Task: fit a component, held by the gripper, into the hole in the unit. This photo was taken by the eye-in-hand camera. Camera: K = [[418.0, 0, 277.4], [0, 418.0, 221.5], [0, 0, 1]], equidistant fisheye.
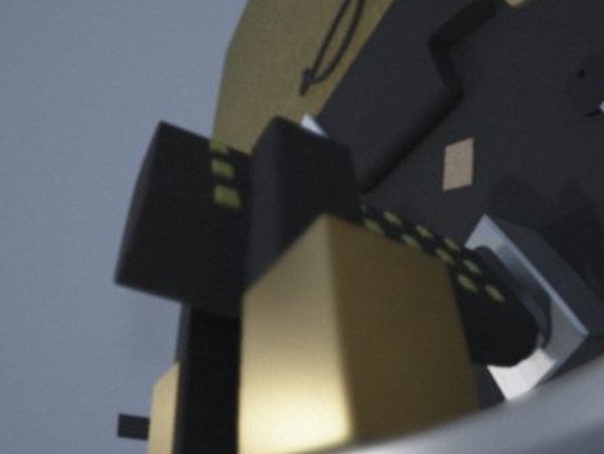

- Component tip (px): x=486, y=304
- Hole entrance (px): x=499, y=299
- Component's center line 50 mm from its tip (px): x=362, y=264
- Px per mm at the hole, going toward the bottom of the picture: 3.1
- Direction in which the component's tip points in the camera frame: [0.87, 0.31, 0.38]
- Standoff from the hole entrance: 10.1 mm
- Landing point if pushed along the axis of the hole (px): x=506, y=307
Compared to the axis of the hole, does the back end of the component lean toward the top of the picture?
Yes
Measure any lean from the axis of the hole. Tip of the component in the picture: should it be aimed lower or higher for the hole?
higher
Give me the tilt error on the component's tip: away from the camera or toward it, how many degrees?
Away from the camera, 5°
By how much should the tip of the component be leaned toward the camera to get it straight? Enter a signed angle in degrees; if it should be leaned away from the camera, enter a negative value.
5°
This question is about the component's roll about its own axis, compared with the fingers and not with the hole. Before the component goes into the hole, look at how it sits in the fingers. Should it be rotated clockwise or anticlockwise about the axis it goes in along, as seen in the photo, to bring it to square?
It should be rotated clockwise.
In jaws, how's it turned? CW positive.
-21°
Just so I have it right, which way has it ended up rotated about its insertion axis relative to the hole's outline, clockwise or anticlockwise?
Anticlockwise
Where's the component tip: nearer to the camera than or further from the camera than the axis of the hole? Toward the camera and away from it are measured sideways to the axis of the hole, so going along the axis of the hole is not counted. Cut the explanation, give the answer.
Nearer
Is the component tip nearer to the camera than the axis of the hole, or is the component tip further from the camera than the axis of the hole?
Nearer
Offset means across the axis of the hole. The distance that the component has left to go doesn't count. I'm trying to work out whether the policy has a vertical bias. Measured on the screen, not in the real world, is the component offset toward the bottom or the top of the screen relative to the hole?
Bottom
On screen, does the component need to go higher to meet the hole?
Yes
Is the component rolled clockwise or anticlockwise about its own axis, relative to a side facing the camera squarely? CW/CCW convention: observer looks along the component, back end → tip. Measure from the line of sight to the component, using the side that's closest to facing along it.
Clockwise
